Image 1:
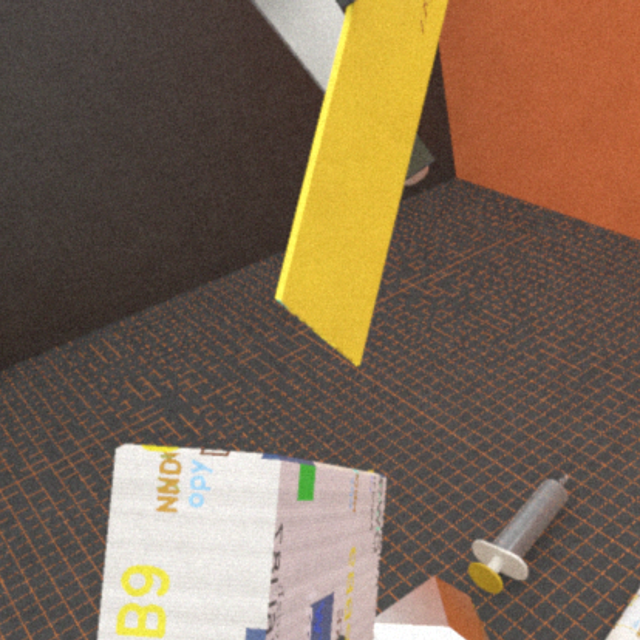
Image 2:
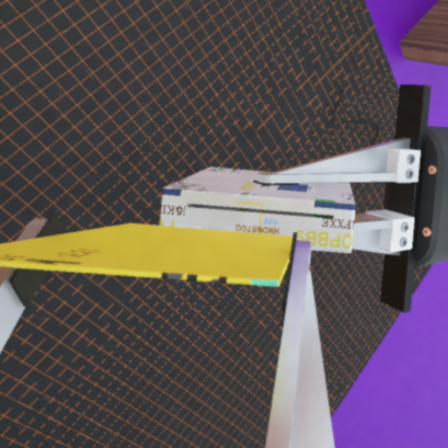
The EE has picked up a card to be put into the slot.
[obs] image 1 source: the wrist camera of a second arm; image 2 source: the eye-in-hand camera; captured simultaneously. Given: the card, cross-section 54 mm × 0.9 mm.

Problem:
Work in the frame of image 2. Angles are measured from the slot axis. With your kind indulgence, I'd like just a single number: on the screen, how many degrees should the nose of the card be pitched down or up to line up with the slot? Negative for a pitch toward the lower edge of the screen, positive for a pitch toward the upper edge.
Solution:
+9°

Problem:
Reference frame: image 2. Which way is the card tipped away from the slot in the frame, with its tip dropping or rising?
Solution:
dropping

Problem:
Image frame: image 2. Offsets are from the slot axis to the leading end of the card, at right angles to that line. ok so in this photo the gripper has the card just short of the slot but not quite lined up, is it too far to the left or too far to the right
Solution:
too far to the left

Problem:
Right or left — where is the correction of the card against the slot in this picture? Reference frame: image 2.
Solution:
Right

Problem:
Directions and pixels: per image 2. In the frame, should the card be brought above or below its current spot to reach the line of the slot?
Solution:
Above

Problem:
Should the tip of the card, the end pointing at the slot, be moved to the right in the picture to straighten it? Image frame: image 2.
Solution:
Yes

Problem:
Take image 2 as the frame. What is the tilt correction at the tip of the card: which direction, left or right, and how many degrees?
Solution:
Right, 2°

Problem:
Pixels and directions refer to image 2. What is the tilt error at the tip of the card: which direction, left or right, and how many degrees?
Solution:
Left, 2°
